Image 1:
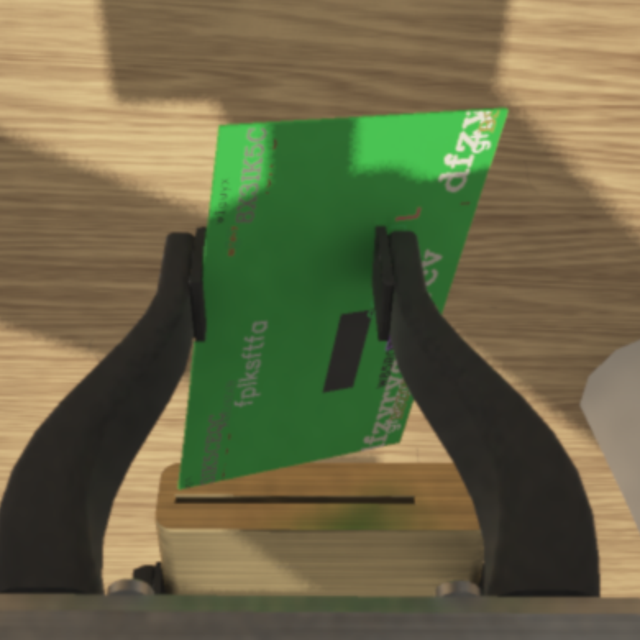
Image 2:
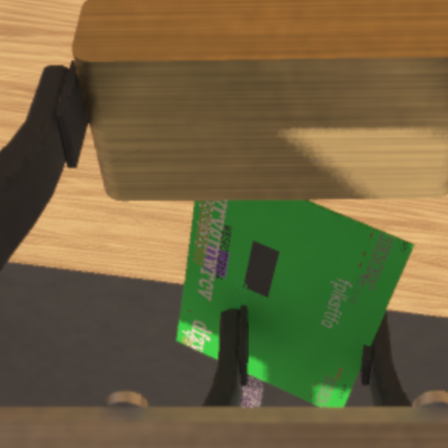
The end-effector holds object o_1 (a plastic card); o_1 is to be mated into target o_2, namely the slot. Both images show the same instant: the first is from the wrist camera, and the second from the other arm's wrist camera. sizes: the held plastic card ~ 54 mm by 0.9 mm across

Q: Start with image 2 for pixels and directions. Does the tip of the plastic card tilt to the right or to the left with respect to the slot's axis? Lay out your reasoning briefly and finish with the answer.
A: Tip at (304, 199)
50 mm back along its center line: (273, 313)
If it were straight, that would be at (301, 314)
The difference has a component of 27.9 px to the left
At about 3.65 px/mm, that's 27.9 / 3.65 = 7.6 mm
Its rear end leans asin(7.6 / 50) = 9° that way, so its tip points to the right
Answer: Right
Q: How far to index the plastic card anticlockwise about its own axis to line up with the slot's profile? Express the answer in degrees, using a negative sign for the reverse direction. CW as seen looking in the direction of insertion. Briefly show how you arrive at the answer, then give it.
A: Across its tip, its midline runs from (205, 158) to (409, 242)
Matched to the slot, that would run from (194, 189) to (412, 209)
So it's rolled about 23° anticlockwise
Answer: -23
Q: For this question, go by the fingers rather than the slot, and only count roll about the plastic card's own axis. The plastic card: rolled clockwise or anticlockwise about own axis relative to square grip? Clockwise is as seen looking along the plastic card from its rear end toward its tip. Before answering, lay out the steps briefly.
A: Across its tip, its midline runs from (205, 158) to (409, 242)
Square in the fingers, that would run from (194, 189) to (412, 209)
So it's rolled about 23° anticlockwise
Answer: Anticlockwise
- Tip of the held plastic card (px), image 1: (294, 464)
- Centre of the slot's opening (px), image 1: (294, 499)
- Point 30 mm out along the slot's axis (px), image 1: (294, 405)
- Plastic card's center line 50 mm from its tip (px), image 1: (333, 287)
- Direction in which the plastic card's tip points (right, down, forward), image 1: [-0.13, 0.79, 0.61]
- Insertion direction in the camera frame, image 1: [0.02, 0.79, 0.61]
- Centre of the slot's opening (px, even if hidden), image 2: (305, 169)
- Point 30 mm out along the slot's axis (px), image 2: (303, 248)
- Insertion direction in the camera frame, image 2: [-0.03, -0.71, -0.71]
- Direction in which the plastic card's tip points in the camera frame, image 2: [0.12, -0.70, -0.70]
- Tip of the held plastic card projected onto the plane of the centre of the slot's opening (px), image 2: (305, 167)
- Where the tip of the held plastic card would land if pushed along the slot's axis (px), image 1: (294, 497)
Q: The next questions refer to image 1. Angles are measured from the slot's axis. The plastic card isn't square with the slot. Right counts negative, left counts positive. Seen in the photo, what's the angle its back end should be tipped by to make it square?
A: 9°
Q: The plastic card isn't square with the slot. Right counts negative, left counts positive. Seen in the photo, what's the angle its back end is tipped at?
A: -9°
